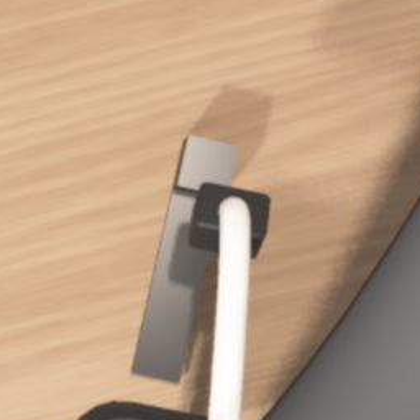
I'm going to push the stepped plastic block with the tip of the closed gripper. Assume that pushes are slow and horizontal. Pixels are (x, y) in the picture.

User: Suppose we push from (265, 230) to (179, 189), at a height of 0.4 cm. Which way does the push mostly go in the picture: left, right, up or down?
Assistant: left

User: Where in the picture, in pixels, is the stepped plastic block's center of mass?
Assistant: (189, 227)

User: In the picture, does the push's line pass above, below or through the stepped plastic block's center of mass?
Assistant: Above it

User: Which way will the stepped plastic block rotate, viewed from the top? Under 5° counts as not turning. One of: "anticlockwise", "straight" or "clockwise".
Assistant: anticlockwise
